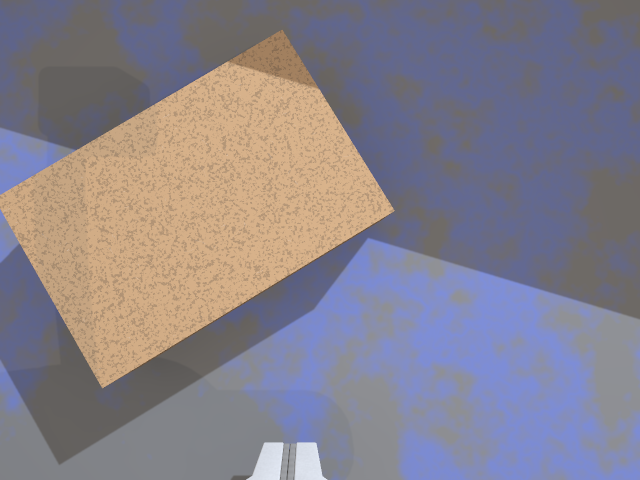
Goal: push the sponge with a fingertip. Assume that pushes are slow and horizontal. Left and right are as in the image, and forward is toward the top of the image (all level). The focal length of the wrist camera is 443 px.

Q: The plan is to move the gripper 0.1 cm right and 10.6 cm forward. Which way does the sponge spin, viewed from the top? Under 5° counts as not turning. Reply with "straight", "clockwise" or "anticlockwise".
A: anticlockwise
